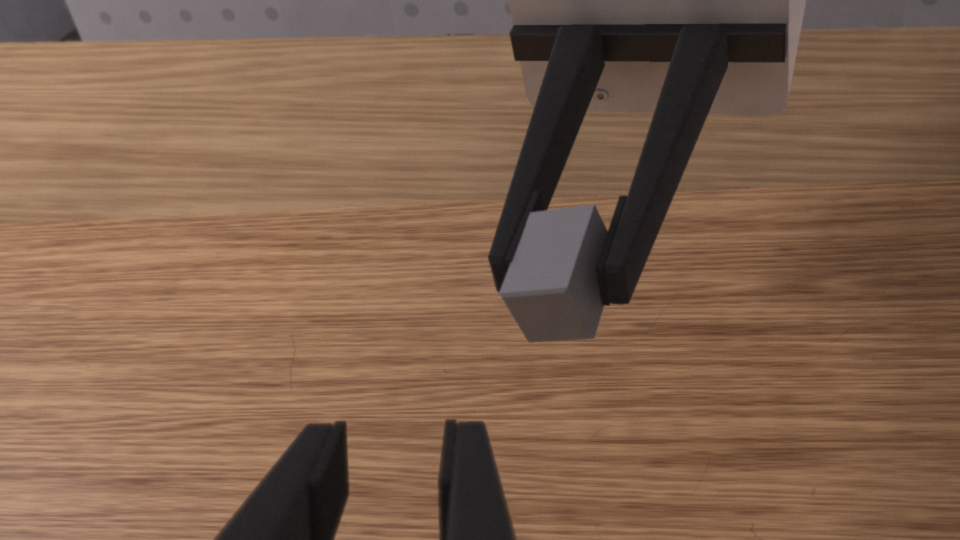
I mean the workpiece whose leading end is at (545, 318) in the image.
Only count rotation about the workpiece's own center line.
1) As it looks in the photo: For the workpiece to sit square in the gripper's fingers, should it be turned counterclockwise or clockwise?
Clockwise
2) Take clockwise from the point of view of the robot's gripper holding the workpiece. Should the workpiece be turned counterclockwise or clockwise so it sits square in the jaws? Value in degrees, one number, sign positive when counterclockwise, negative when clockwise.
13
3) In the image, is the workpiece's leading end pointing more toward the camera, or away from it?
Toward
